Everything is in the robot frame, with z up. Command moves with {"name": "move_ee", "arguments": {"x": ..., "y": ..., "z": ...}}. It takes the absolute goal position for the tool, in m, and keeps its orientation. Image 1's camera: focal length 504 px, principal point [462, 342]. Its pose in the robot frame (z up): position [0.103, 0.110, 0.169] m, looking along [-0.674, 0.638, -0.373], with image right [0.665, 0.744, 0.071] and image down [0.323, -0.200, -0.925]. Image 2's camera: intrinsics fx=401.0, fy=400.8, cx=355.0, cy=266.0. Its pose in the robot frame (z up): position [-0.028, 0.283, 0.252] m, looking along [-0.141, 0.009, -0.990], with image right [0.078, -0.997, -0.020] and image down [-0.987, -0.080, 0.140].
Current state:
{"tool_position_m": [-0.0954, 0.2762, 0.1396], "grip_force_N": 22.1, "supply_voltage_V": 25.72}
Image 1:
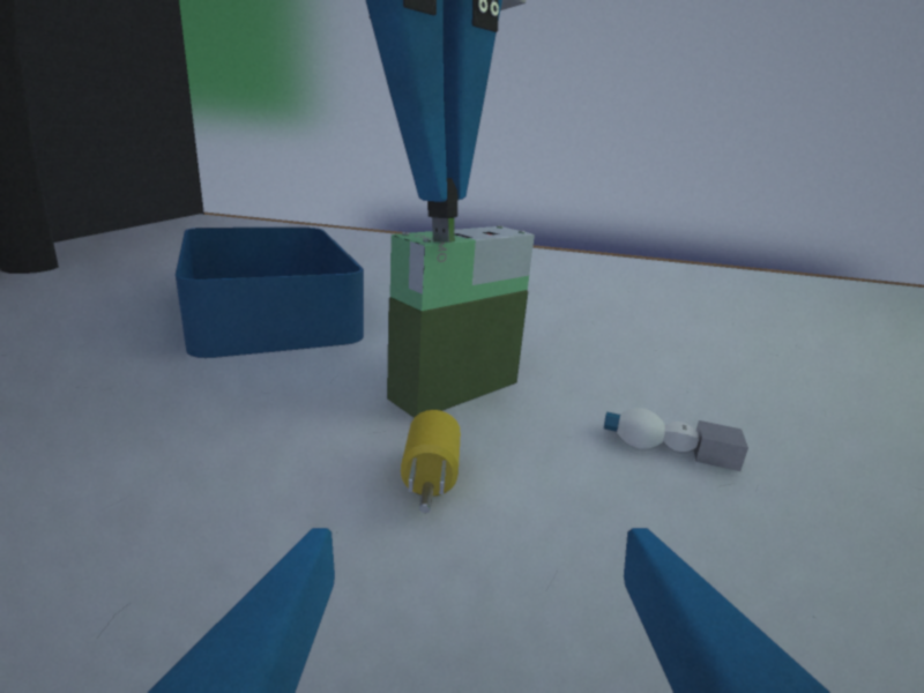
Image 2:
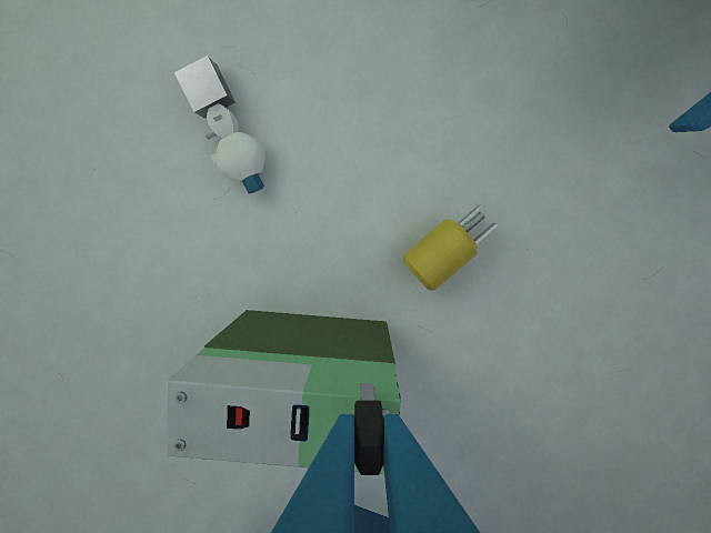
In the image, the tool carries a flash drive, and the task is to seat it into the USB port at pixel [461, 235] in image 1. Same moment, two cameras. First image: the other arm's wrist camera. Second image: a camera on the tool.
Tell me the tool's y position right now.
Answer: 0.2762
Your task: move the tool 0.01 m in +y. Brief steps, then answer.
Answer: Now at [-0.0954, 0.2762, 0.1396]
Move by [0.0000, 0.0100, 0.0000]
x: -0.0954 + 0.0000 = -0.0954
y: 0.2762 + 0.0100 = 0.2862
z: 0.1396 + 0.0000 = 0.1396
Answer: {"name": "move_ee", "arguments": {"x": -0.0954, "y": 0.2862, "z": 0.1396}}
